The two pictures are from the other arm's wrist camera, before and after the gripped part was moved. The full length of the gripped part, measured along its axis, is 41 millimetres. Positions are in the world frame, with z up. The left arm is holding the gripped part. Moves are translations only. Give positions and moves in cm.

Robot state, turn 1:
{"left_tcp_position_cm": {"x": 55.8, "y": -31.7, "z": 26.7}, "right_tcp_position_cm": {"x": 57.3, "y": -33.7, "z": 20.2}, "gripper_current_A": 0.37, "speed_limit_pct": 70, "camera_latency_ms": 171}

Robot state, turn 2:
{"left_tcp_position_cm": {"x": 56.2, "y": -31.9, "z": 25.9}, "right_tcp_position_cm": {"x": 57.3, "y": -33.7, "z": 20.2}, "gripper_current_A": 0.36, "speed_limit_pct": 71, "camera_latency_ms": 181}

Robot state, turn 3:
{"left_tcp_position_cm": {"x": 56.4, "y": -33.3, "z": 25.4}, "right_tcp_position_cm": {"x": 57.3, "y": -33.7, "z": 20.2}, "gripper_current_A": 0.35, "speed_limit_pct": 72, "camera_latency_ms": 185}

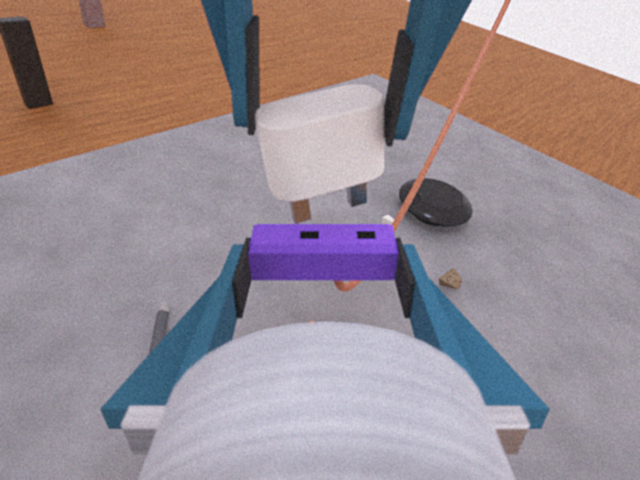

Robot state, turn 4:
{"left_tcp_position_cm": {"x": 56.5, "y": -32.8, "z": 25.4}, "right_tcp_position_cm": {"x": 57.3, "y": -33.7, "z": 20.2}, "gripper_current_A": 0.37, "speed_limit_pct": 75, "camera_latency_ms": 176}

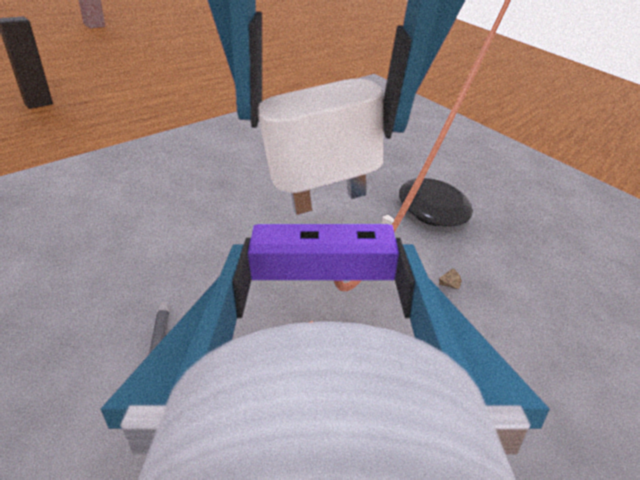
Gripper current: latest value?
0.37 A
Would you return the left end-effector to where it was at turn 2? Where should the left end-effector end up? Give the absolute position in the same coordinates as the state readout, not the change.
{"x": 56.2, "y": -31.9, "z": 25.9}
